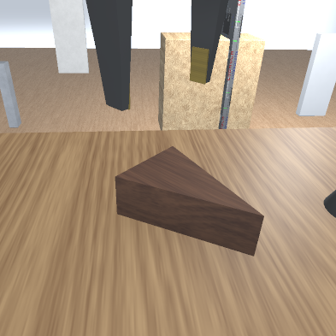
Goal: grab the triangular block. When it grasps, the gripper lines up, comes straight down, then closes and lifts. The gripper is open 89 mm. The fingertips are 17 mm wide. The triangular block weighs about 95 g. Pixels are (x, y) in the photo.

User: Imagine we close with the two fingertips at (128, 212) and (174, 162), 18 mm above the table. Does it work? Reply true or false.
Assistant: true
